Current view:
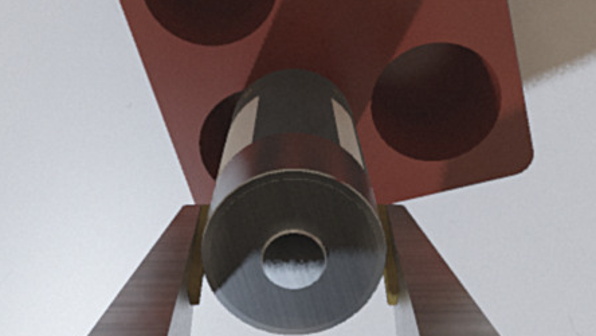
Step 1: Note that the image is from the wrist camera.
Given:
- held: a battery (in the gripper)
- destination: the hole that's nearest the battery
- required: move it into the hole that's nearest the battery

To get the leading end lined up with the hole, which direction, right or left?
left
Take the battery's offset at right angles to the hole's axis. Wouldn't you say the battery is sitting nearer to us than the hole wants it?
Yes
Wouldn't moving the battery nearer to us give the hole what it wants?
No
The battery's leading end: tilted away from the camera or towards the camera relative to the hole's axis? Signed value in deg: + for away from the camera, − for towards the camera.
6
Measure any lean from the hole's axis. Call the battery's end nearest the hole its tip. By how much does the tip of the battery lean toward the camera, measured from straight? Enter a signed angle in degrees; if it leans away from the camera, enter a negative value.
-6°
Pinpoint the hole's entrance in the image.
(262, 146)
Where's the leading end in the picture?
(293, 126)
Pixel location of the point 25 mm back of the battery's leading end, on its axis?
(293, 166)
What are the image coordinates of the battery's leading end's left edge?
(232, 123)
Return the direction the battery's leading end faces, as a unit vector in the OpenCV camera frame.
[0.00, -0.21, 0.98]
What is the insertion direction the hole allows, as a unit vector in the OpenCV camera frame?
[0.00, -0.31, 0.95]
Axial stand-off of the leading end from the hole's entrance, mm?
3 mm
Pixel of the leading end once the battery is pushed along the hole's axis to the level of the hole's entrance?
(293, 122)
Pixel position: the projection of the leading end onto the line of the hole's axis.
(262, 150)
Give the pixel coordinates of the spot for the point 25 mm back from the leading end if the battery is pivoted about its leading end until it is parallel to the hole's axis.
(292, 176)
